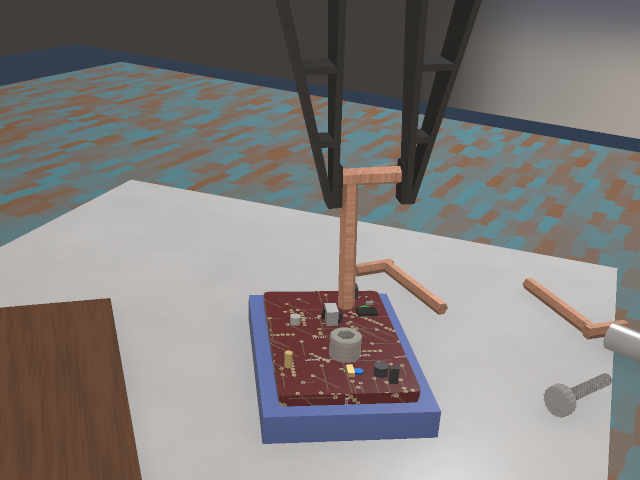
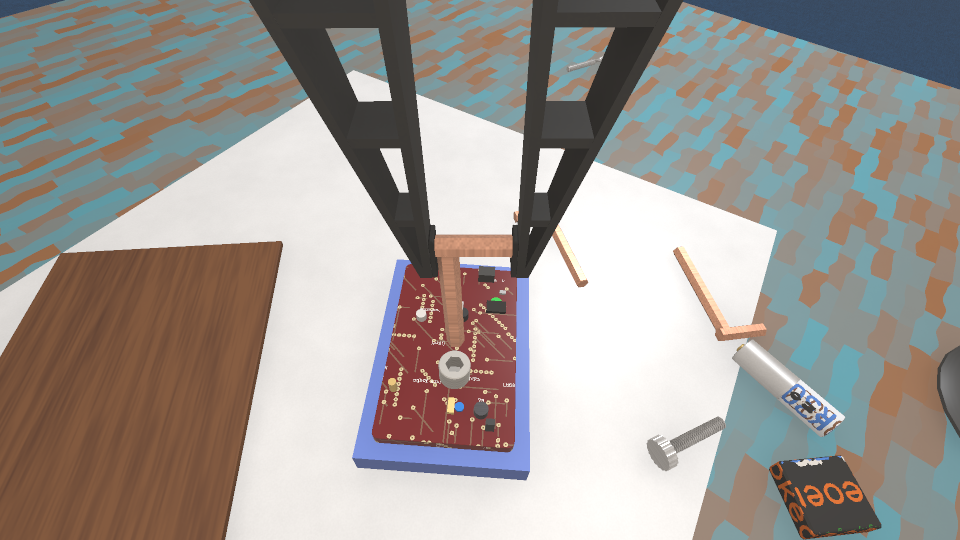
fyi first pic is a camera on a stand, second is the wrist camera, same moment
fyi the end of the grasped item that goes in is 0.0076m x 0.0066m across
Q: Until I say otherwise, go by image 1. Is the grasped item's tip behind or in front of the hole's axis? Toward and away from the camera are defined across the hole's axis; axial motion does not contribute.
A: behind
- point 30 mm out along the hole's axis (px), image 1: (350, 273)
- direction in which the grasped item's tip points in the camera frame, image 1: [-0.01, 0.92, 0.40]
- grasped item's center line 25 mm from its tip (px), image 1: (347, 255)
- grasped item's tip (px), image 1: (346, 306)
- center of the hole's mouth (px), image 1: (346, 334)

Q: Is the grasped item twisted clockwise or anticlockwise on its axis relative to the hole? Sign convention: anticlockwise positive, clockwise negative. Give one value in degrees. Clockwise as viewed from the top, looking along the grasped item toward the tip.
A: 3
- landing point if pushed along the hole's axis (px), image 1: (344, 329)
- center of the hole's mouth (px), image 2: (454, 364)
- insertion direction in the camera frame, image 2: [-0.04, 0.63, 0.77]
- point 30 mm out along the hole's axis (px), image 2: (454, 327)
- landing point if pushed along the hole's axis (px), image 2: (455, 354)
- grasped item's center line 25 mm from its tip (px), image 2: (452, 307)
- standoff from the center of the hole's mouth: 11.4 mm
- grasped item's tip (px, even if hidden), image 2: (455, 341)

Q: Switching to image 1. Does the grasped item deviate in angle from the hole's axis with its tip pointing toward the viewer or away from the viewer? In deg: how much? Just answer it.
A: away, 1 degree

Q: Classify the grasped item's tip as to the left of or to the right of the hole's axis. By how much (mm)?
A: left, 0.9 mm

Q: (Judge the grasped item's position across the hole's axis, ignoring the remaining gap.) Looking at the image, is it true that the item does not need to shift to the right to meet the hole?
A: No

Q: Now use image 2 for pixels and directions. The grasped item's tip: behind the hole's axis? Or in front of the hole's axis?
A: behind

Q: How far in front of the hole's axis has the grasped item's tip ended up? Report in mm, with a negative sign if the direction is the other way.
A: -5.0
